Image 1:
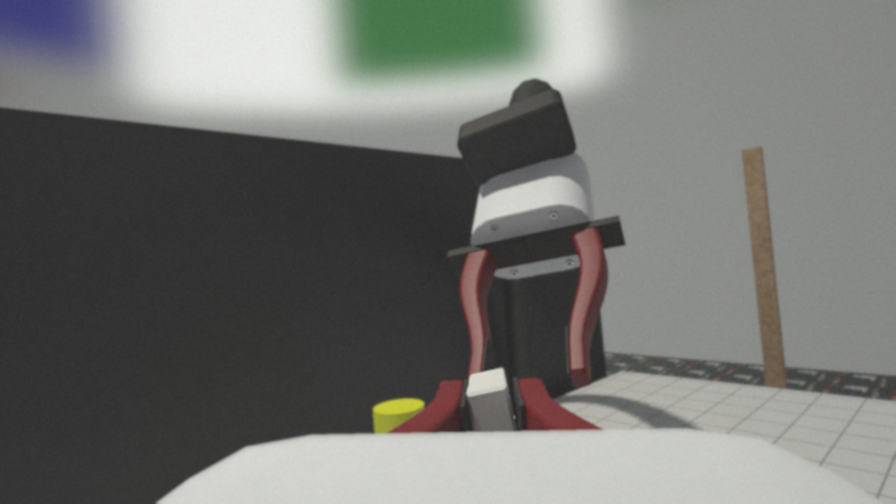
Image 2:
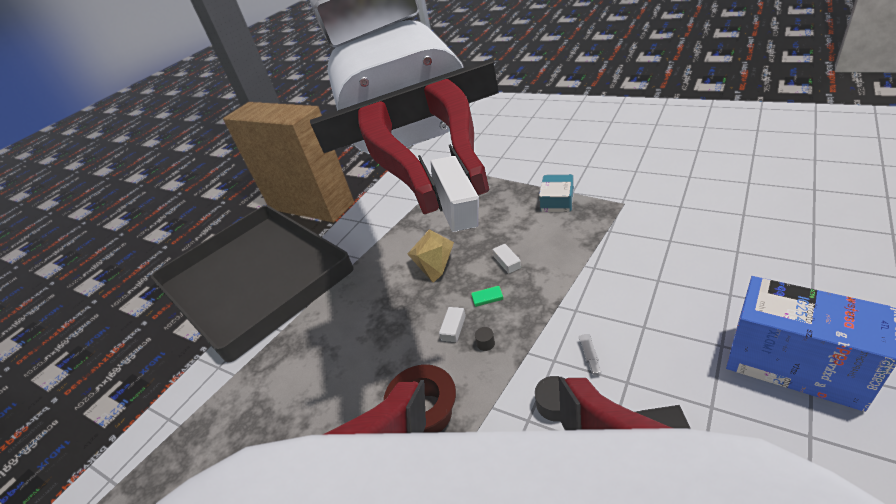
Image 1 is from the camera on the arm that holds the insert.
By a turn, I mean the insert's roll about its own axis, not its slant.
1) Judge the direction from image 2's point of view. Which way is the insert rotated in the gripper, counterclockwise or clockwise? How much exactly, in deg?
10° clockwise
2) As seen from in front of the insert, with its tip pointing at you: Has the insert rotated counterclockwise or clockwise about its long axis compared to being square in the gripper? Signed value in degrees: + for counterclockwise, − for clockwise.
-10
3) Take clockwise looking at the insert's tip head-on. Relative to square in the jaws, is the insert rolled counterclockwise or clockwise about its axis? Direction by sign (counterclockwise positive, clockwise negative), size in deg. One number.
-10
